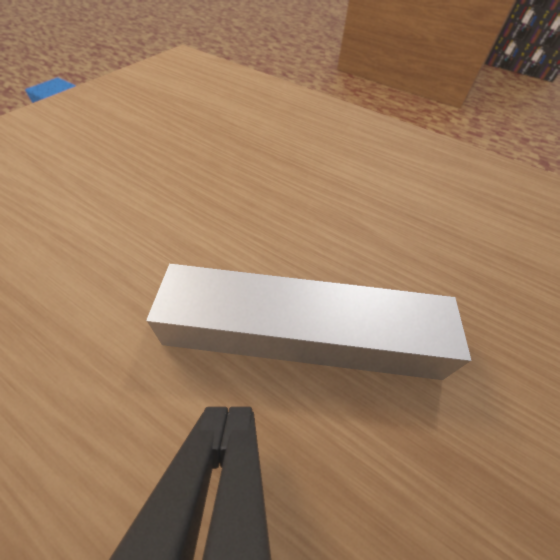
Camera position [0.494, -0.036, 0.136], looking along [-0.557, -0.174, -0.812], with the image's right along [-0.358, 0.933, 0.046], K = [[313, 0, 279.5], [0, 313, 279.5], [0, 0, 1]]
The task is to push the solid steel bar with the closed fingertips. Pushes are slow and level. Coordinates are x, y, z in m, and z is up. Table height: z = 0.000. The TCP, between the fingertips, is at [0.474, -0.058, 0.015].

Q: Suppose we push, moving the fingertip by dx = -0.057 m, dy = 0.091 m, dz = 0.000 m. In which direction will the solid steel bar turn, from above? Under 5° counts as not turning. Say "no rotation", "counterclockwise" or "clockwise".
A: no rotation

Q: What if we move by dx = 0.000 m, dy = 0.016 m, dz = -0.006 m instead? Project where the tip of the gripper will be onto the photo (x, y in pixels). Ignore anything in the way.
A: [269, 436]
